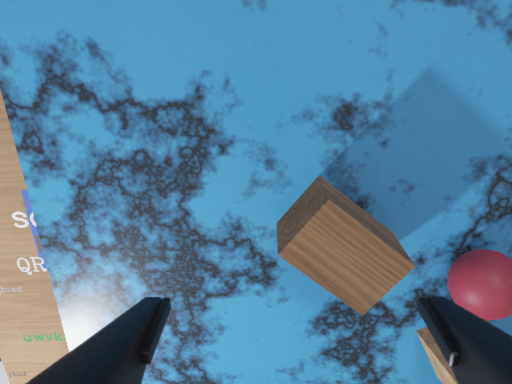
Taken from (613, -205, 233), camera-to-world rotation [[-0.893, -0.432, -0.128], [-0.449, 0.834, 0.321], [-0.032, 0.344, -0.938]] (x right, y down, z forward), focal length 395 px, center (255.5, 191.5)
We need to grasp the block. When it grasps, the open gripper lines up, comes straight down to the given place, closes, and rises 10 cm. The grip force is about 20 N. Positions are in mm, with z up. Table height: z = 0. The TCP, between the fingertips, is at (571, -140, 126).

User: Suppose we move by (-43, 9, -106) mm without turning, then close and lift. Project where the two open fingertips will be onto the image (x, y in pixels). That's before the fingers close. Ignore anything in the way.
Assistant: (273, 235) and (406, 234)

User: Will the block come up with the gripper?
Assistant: Yes.

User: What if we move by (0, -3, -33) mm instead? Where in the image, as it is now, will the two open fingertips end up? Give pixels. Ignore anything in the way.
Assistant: (193, 246) and (392, 245)

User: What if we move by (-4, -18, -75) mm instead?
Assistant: (228, 187) and (391, 185)

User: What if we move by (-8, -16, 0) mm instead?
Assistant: (213, 273) and (469, 272)

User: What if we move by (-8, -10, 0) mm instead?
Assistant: (206, 288) and (457, 288)
